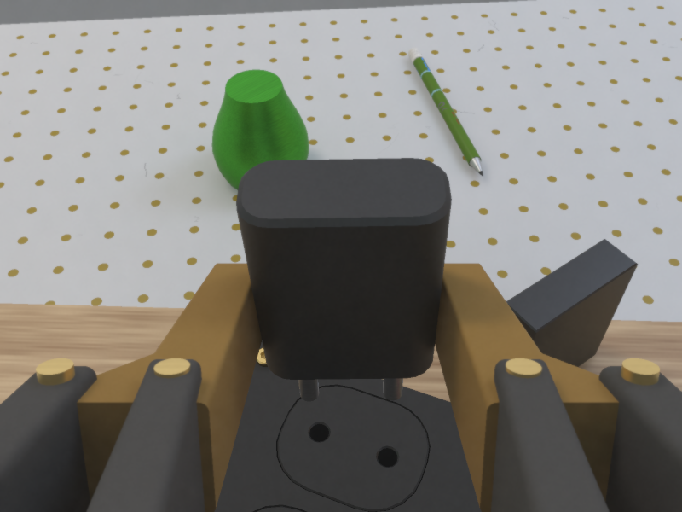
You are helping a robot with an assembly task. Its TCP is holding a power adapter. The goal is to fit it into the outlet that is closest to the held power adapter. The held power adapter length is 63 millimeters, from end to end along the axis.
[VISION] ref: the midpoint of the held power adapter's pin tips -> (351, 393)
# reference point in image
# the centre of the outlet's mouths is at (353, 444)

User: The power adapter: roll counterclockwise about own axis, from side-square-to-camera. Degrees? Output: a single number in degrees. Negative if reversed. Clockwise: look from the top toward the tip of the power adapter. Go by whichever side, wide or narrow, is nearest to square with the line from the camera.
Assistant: -2
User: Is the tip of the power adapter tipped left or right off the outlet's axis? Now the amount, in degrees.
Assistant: 1 degree right
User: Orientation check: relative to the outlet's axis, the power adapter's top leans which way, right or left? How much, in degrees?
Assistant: 1 degree left
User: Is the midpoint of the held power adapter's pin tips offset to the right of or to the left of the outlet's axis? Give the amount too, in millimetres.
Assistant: 0.6 mm left
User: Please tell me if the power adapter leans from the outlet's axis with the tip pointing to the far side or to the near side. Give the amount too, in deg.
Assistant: 1 degree to the near side
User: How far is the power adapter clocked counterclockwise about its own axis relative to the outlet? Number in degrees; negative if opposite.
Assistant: +21
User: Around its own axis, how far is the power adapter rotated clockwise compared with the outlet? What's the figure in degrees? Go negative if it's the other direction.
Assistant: -21
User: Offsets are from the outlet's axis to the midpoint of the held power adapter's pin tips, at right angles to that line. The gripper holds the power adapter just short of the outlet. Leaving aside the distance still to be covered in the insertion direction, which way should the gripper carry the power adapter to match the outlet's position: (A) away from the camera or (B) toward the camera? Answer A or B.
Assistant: A
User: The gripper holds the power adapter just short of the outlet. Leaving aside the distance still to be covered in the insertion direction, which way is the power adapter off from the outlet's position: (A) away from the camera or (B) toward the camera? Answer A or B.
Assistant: B
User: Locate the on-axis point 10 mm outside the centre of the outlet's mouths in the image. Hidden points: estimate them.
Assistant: (353, 425)
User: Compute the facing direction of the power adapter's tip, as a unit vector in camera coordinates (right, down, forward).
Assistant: [0.02, 0.67, 0.74]
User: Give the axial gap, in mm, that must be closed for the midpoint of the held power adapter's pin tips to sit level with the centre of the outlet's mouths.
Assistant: 27.6 mm
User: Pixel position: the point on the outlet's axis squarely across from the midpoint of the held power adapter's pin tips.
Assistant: (353, 388)
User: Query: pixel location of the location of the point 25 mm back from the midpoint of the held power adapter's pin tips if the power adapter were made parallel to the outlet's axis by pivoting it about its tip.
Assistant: (351, 329)
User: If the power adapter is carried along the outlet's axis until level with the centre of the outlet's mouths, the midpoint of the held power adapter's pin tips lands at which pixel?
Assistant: (350, 448)
